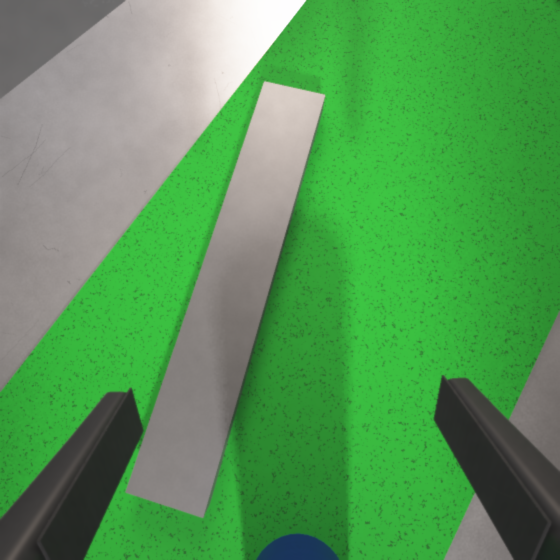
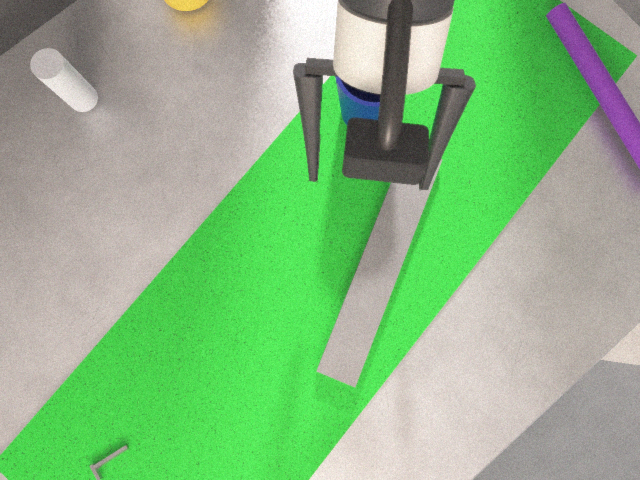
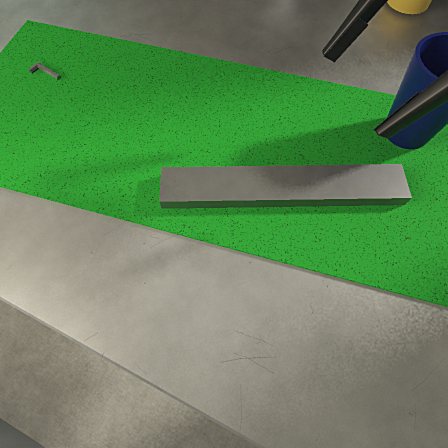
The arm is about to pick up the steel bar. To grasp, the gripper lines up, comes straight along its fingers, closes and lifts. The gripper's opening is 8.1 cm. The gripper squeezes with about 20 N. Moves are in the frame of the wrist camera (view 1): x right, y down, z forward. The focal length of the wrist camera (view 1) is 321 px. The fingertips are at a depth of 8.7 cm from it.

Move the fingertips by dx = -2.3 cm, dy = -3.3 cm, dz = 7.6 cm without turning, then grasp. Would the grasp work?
No.

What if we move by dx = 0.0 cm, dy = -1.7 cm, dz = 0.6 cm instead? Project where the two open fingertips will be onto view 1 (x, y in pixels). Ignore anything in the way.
(147, 341) and (426, 329)

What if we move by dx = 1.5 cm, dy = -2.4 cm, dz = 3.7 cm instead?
(219, 309) and (428, 300)
